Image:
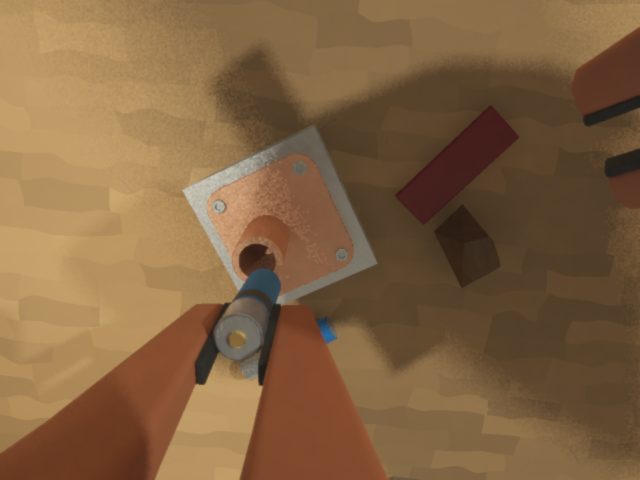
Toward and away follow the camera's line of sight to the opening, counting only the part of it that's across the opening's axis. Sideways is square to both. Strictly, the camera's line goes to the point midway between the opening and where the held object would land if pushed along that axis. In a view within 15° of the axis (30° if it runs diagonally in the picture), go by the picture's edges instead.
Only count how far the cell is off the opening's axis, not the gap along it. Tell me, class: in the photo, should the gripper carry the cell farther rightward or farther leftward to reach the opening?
It should carry it farther leftward.
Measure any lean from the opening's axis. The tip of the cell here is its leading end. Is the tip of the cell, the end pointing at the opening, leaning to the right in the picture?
Yes
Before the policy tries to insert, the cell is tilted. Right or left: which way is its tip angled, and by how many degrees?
Right, 3 degrees
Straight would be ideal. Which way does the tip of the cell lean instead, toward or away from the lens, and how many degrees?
Away from the lens, 7°
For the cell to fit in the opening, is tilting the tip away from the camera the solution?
No
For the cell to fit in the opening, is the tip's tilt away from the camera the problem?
Yes
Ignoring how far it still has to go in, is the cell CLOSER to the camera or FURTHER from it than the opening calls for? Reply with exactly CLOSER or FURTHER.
FURTHER
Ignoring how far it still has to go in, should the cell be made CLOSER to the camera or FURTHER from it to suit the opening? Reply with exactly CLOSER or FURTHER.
CLOSER
